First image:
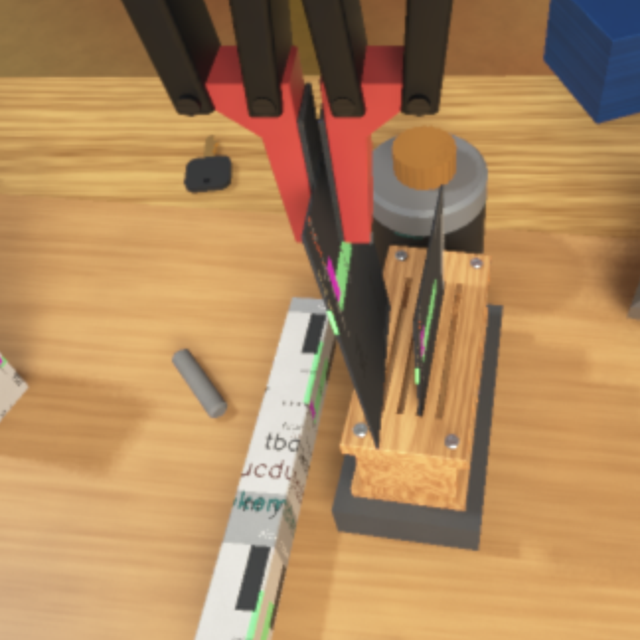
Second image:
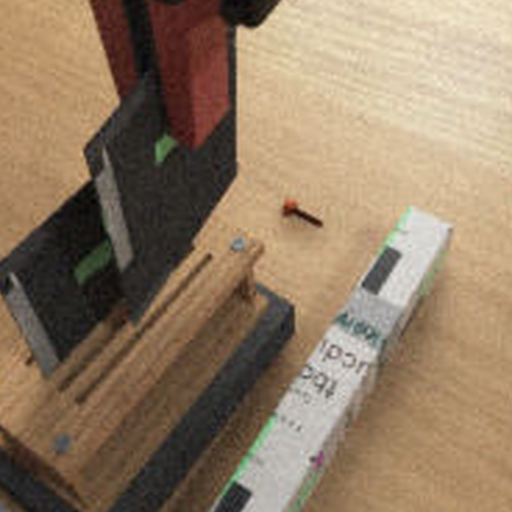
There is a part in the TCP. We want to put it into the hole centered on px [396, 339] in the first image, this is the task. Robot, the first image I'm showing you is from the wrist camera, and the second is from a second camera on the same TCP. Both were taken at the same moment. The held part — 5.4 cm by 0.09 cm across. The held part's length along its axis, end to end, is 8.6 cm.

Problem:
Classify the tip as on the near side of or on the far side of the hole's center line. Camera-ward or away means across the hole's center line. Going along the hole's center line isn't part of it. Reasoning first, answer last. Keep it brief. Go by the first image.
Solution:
The first image: tip at (384, 371), hole at (396, 339)
The second image: tip at (188, 246), hole at (148, 324)
Let g be the gap along the axis, d the offset away from the first image's camera, and s the offset to the right in the first image
s ≈ -5.1 mm
In the first image it looks -9.6 mm out along the axis: 0.55 g + 0.83 d + 0.02 s = -9.6
In the second image it looks 16.9 mm out along the axis: 0.5 g - 0.66 d + 0.55 s = 16.9
Solving: g = 13.0 mm, d = -20.0 mm
=> Near side
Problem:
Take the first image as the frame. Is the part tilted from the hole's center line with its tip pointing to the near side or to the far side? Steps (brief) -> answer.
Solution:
If it were straight, the part would be seen about 31° from end-on
It's seen about 37° from end-on
Its tail end leans 37 - 31 = 6° to the far side, so its tip points to the near side
=> Near side
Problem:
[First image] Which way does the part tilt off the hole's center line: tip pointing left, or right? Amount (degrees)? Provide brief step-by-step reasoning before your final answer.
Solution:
Tip at (384, 371)
50 mm back along its center line: (351, 262)
If it were straight, that would be at (371, 273)
The difference has a component of 18.9 px left
At about 3.76 px/mm, that's 18.9 / 3.76 = 5.0 mm
Its tail end leans asin(5.0 / 50) = 6° that way, so its tip points right
=> 6° right
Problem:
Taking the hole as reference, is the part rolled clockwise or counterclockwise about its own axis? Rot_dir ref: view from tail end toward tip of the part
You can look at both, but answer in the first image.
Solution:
Counterclockwise
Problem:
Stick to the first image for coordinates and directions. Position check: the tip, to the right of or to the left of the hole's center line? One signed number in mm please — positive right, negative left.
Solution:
-5.1
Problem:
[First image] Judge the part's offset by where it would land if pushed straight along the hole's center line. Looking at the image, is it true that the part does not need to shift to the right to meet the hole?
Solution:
No
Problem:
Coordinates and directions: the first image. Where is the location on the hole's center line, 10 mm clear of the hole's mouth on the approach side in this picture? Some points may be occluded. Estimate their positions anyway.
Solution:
(394, 323)
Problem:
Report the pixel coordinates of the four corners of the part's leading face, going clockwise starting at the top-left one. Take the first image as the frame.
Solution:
(388, 309), (390, 309), (379, 445), (376, 445)
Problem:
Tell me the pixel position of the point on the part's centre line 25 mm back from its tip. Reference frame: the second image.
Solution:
(183, 202)
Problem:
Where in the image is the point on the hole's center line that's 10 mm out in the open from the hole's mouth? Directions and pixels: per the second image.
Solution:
(142, 306)
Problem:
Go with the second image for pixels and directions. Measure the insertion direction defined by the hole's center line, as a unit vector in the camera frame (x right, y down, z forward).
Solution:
[0.00, 0.67, 0.74]
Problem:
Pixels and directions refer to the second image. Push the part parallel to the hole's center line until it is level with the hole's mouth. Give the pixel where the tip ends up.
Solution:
(193, 270)
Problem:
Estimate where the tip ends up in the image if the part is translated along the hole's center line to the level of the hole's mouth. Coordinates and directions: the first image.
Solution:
(386, 392)
